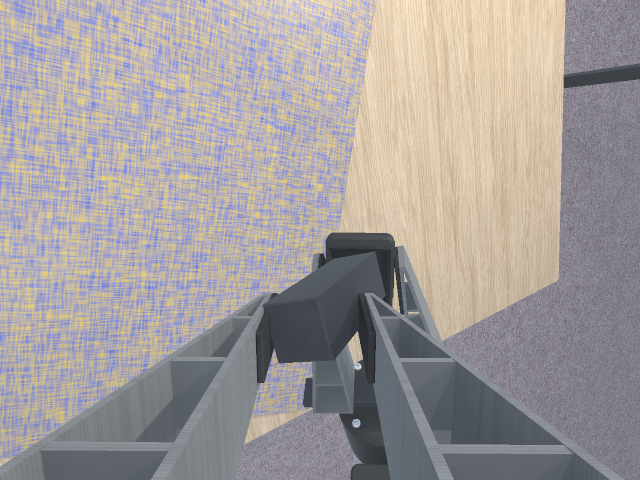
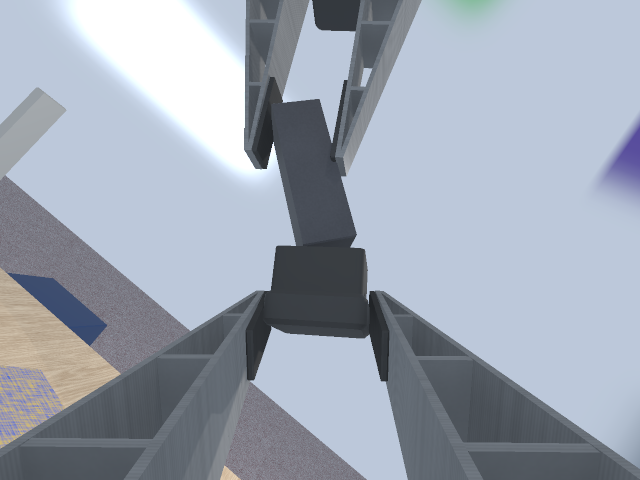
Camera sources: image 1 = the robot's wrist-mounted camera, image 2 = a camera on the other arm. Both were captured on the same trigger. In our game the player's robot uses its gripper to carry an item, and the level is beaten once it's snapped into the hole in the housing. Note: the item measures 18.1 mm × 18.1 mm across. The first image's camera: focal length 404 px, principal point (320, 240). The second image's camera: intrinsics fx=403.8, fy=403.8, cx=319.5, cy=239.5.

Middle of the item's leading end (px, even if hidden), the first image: (359, 276)
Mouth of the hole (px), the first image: (359, 278)
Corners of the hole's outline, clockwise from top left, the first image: (331, 251), (387, 252), (386, 305), (331, 303)
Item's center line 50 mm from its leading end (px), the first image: (306, 323)
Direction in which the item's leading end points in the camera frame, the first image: [0.40, -0.20, 0.90]
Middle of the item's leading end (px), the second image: (327, 250)
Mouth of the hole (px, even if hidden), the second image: (324, 259)
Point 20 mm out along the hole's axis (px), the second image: (329, 204)
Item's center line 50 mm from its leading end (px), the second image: (297, 129)
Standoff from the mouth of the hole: 4 mm
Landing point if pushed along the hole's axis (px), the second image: (326, 261)
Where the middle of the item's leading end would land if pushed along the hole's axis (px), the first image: (359, 273)
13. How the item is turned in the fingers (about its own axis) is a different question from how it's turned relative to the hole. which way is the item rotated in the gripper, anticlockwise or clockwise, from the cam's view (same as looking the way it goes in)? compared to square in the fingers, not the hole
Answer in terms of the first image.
anticlockwise
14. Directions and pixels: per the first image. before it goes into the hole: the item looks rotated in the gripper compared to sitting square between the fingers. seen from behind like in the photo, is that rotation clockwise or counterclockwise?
counterclockwise
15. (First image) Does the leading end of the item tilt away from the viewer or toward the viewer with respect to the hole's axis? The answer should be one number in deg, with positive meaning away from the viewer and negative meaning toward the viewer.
-2
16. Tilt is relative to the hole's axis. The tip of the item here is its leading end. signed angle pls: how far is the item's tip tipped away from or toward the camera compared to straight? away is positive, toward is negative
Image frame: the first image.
-2°
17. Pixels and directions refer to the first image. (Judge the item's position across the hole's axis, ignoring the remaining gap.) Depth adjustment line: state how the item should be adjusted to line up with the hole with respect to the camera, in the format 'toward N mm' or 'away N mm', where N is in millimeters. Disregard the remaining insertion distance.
away 2 mm
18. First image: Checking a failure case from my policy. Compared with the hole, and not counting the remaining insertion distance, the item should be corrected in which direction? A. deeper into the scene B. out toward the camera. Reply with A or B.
A
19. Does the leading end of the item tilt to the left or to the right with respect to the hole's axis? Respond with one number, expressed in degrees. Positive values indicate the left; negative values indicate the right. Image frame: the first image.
-17
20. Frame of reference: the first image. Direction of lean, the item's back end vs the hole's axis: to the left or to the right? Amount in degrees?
Left, 17°
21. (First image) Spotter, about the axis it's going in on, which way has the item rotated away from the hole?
Counterclockwise
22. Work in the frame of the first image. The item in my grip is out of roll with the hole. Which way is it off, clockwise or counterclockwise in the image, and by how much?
Counterclockwise, by 15°.
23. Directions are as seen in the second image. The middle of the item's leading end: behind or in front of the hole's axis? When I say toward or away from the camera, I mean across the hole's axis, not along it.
Behind
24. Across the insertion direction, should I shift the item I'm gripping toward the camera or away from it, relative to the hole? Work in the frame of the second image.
I should shift it toward the camera.
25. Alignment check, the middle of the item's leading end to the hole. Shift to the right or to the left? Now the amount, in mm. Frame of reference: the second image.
Left, 1 mm
